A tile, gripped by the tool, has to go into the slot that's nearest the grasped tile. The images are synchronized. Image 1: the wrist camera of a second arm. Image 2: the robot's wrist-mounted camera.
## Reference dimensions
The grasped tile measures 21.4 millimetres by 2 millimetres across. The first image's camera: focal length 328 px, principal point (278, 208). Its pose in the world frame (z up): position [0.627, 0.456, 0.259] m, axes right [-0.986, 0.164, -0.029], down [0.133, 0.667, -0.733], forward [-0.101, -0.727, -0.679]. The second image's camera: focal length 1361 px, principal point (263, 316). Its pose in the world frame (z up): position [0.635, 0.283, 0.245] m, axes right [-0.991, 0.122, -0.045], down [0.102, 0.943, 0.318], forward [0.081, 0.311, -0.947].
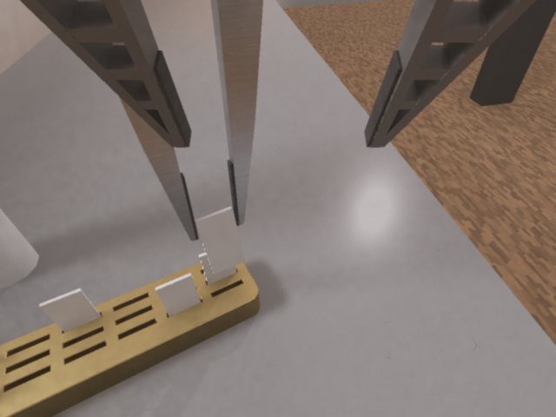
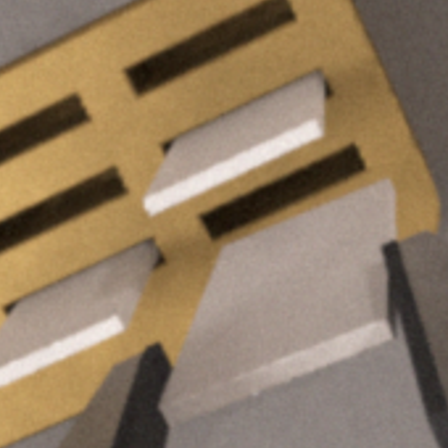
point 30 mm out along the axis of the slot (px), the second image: (273, 255)
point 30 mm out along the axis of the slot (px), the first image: (221, 260)
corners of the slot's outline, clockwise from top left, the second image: (199, 217), (355, 144), (367, 169), (211, 241)
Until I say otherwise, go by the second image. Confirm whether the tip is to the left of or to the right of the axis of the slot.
right
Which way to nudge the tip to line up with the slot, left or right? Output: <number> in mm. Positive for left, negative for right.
3.7
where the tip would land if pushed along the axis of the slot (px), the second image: (310, 180)
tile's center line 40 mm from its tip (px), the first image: (216, 224)
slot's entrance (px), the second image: (282, 193)
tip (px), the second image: (308, 219)
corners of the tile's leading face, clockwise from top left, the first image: (213, 272), (243, 259), (245, 261), (214, 275)
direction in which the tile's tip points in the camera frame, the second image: [0.09, -0.34, 0.94]
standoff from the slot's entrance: 20.5 mm
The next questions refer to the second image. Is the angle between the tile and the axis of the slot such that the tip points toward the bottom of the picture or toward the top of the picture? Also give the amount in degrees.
up, 1°
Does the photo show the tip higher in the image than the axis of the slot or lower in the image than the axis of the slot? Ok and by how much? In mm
higher, 1.8 mm
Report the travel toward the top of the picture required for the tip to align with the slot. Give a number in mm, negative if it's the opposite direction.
-1.8
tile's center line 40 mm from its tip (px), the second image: (282, 339)
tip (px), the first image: (229, 266)
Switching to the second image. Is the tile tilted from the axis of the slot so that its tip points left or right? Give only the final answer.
right
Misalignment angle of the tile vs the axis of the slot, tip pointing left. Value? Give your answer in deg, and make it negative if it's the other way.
-3
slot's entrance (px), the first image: (227, 287)
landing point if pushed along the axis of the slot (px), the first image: (233, 285)
